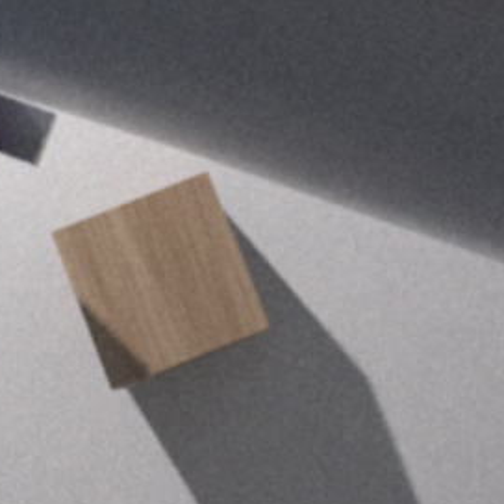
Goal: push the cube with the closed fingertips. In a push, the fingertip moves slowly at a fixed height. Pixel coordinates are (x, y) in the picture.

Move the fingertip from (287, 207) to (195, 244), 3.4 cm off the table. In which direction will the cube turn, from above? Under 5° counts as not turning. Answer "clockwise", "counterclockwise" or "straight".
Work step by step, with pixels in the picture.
In the picture, it goes mostly left.
The center of mass is at (164, 285).
The push's line passes above the center of mass.
Pushing left, above the center of mass, turns it counterclockwise.
Answer: counterclockwise
